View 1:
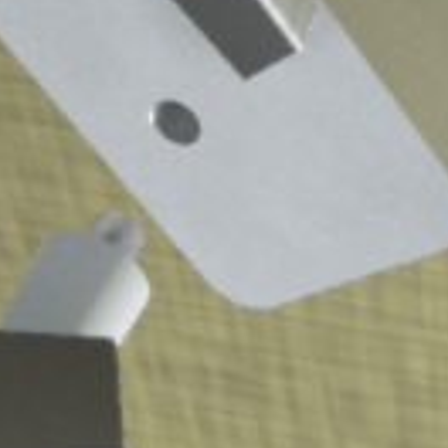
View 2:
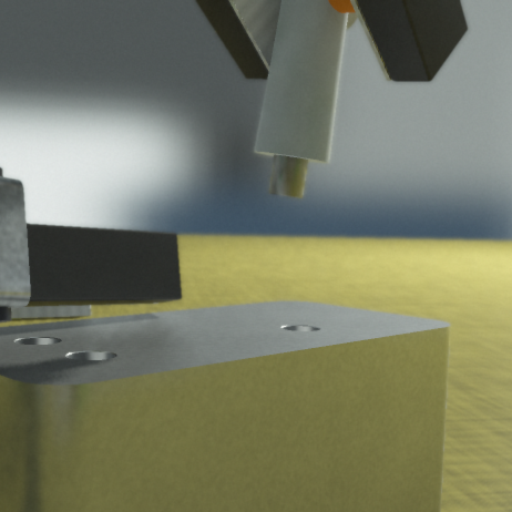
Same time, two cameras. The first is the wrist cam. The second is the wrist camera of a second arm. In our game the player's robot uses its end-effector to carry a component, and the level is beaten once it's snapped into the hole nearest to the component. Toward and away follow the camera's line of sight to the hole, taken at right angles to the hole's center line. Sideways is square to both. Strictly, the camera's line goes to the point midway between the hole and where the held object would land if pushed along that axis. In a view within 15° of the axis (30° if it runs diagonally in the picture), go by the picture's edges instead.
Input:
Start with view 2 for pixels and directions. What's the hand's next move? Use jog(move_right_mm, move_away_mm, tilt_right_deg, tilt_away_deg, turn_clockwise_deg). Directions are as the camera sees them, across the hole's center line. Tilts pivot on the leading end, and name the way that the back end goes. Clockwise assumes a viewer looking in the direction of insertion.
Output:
jog(2.9, -2.6, -7, 0, 0)
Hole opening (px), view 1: (175, 122)
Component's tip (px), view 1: (120, 228)
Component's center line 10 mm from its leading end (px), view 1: (74, 305)
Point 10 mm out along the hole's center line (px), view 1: (135, 181)
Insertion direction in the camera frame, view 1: [0.38, -0.71, 0.59]
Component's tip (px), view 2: (285, 196)
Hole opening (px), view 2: (300, 328)
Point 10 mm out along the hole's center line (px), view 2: (303, 259)
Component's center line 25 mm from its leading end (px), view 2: (312, 23)
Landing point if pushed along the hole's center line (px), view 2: (281, 324)
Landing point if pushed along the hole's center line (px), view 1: (200, 110)
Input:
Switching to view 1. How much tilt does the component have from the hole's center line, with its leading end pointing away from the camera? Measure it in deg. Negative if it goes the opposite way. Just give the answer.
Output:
-7
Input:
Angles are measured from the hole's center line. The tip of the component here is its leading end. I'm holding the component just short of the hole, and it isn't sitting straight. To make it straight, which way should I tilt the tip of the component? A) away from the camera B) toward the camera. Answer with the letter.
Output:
A
